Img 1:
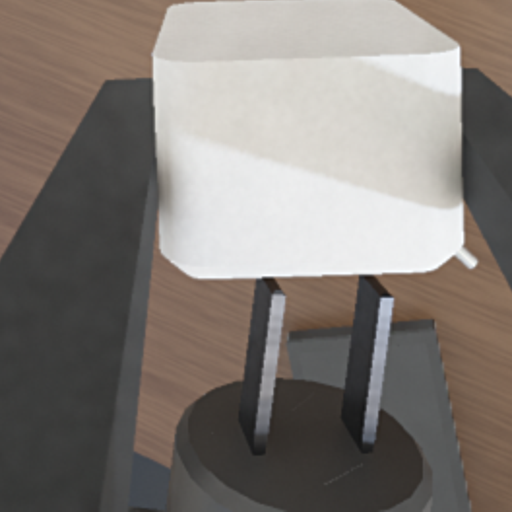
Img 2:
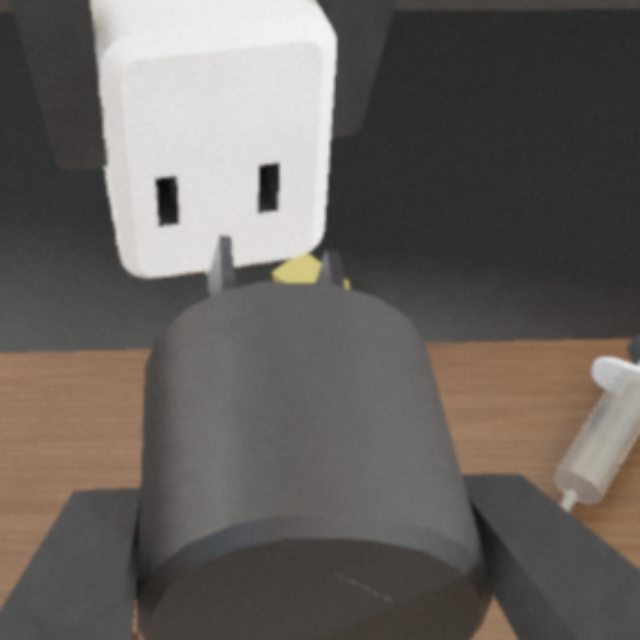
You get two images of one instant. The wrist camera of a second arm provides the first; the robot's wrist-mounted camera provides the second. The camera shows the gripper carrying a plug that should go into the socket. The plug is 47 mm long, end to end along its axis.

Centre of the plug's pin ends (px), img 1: (324, 280)
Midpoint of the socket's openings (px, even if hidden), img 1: (285, 193)
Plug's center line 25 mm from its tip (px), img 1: (296, 495)
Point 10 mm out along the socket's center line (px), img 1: (287, 282)
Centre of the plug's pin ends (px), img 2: (272, 261)
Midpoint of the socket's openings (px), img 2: (218, 195)
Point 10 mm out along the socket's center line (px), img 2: (234, 246)
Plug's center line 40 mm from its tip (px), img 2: (306, 553)
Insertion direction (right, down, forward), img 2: [-0.19, -0.66, 0.73]
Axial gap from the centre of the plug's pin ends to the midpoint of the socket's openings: 11.0 mm
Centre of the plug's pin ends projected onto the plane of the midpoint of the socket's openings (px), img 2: (252, 205)
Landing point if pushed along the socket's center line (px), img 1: (322, 184)

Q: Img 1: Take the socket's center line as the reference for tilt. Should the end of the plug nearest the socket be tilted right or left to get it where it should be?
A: left

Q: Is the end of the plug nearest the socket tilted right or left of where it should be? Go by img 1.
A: right

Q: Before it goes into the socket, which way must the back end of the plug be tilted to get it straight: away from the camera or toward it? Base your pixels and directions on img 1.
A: The back end must be tilted 2.3° away from the camera.

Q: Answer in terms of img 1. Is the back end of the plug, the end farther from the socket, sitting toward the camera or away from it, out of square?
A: Toward the camera

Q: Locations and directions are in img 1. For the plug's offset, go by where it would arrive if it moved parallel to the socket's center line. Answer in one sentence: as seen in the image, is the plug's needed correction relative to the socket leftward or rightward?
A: Its needed correction is leftward.

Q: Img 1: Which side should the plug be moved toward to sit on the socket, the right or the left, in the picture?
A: left

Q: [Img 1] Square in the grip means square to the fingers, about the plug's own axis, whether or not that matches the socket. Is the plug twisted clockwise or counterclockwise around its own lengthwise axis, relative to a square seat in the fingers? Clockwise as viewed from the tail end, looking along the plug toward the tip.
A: Clockwise

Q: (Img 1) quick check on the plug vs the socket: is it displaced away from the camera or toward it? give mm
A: away from the camera, 2.7 mm

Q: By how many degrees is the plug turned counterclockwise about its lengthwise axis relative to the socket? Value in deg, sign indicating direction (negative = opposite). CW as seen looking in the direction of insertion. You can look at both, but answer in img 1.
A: -12.7

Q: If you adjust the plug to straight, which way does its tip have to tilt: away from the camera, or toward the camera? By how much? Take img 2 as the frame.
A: Toward the camera, 3.7 degrees
